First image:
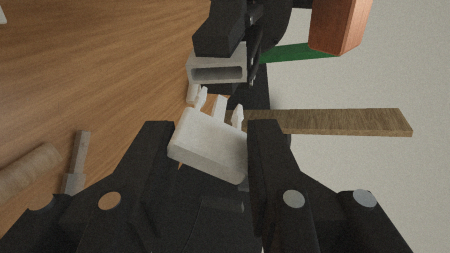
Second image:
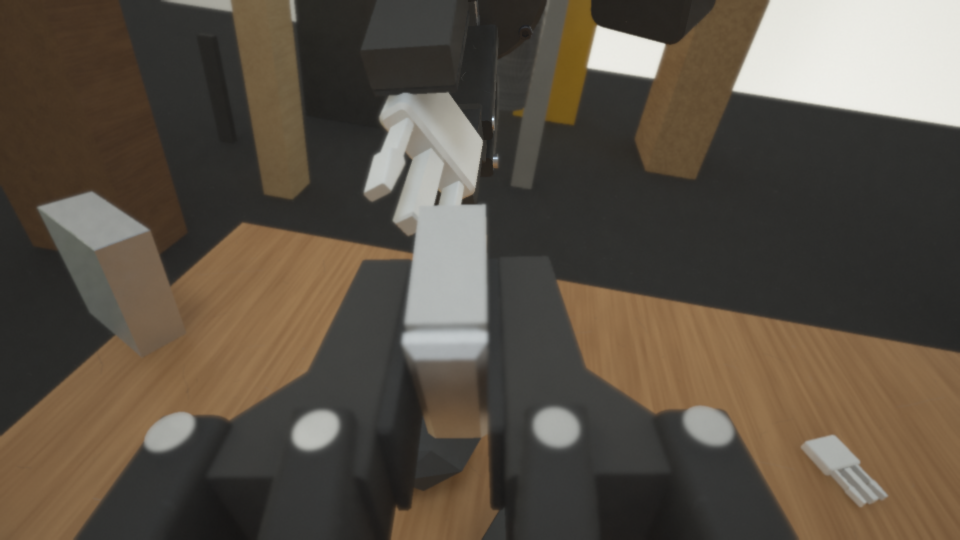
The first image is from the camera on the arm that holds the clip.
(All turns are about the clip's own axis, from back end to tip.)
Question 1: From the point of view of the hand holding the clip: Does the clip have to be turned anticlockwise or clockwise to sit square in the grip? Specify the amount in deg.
anticlockwise, 28°
